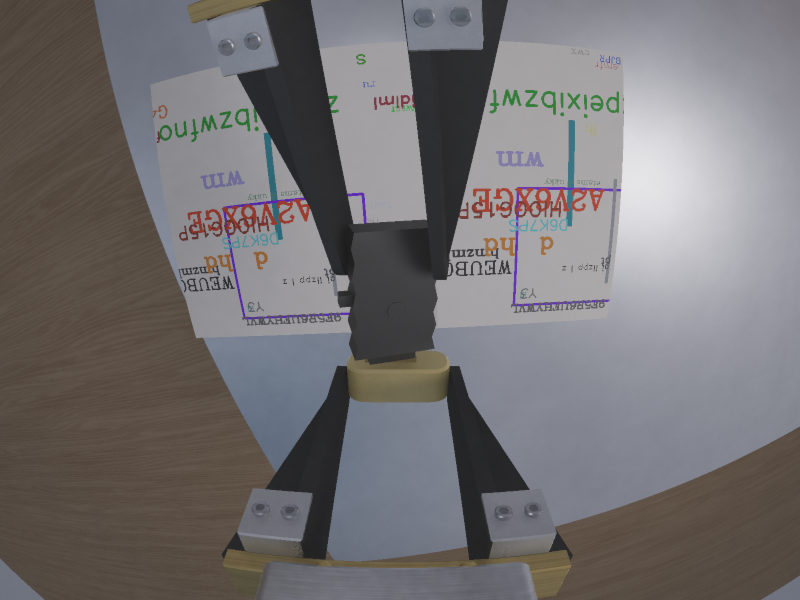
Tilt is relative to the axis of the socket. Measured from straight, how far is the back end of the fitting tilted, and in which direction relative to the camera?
2.6°, toward the camera
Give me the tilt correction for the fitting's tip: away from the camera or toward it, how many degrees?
Toward the camera, 2.6°
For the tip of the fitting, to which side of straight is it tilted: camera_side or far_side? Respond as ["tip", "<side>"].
["tip", "far_side"]
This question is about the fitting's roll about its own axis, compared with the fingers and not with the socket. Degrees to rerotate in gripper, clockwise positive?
+29.0°
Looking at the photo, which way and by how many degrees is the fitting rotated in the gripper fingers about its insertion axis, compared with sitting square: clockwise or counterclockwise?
counterclockwise, 29.0°
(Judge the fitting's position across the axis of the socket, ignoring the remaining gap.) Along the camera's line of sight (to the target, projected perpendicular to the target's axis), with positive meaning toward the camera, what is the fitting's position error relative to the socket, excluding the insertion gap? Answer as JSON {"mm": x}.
{"mm": 3}
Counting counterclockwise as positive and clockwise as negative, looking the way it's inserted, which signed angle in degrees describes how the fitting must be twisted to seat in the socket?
-17.1°
